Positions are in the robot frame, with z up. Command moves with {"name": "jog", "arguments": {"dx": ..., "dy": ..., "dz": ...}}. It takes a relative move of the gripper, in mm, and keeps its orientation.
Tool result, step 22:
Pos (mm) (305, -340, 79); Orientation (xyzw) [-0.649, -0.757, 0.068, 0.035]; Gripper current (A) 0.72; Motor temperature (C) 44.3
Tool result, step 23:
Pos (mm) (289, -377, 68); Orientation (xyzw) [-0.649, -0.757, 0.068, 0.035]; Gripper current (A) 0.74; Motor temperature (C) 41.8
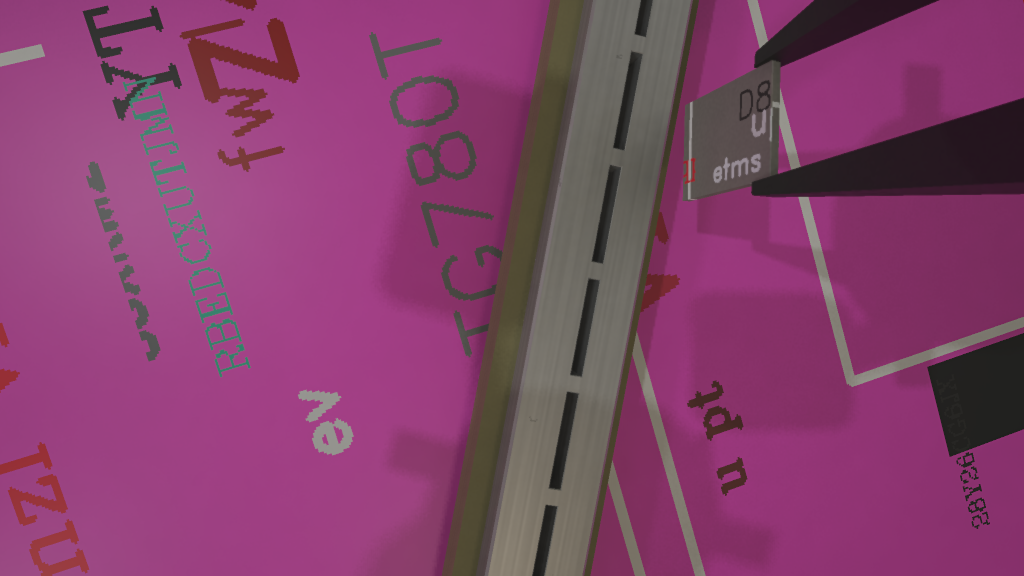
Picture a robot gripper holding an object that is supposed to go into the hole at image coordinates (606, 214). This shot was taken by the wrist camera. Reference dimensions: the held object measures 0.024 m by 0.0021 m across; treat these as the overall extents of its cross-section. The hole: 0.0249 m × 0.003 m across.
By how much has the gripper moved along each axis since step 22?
(-16, -37, -11)
